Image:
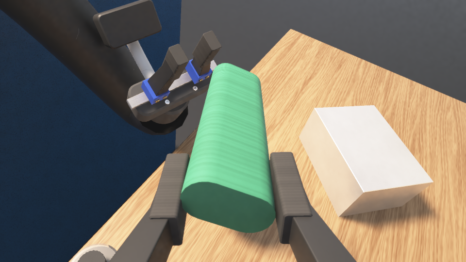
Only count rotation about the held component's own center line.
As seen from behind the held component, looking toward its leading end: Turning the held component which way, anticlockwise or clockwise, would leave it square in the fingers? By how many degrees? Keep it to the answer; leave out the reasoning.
Anticlockwise, 23°
